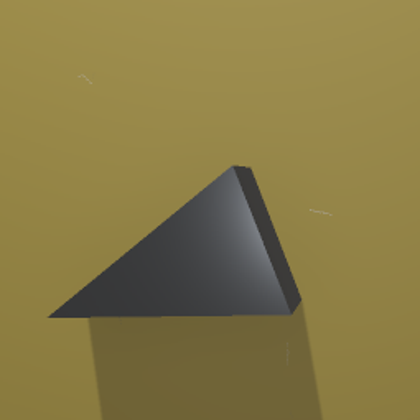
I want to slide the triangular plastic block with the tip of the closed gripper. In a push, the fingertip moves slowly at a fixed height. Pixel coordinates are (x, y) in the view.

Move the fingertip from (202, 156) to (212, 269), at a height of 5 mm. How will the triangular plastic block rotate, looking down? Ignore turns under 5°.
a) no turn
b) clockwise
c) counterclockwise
b
